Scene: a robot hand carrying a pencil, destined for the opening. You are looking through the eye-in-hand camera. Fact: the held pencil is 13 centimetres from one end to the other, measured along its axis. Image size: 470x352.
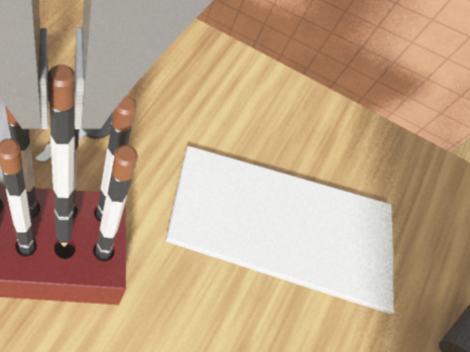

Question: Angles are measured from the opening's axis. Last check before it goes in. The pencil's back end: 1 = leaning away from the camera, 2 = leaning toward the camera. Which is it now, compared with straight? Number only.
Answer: 1

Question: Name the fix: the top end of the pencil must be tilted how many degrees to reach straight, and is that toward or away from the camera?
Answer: 2 degrees toward the camera
